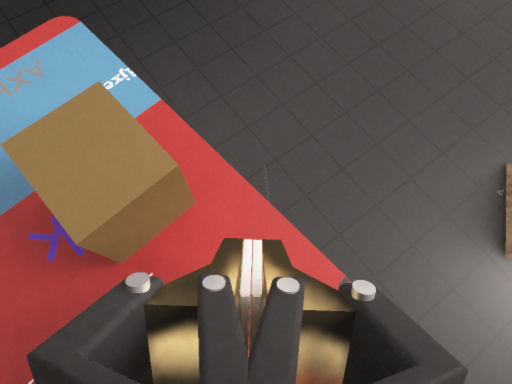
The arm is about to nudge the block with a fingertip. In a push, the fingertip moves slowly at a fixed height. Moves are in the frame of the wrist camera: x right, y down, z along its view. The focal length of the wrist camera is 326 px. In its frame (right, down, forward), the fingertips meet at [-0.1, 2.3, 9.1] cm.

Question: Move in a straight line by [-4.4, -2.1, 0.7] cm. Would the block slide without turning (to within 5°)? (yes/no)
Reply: no

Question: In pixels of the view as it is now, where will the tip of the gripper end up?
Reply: [103, 198]

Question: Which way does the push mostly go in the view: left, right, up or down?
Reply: left

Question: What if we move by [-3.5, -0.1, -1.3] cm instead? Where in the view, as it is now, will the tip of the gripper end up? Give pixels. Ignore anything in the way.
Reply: [102, 281]

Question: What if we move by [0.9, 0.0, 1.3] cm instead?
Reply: [281, 264]

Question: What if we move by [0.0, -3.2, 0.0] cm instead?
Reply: [251, 157]
